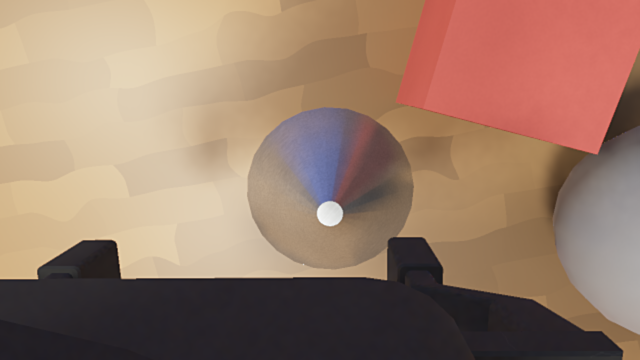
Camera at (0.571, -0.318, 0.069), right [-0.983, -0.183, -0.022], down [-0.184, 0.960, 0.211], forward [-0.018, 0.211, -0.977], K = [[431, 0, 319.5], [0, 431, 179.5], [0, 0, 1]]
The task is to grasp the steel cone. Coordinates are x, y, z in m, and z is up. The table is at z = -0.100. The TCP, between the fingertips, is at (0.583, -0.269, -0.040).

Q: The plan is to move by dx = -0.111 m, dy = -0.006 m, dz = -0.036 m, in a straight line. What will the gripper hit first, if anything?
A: The ball

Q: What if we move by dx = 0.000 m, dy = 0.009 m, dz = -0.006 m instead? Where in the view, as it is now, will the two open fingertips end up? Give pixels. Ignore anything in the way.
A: (128, 280) and (377, 279)

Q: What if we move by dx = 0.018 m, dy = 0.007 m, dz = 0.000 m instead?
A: (54, 273) and (317, 272)

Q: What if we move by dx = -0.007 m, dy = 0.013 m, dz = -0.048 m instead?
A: (193, 245) and (381, 243)
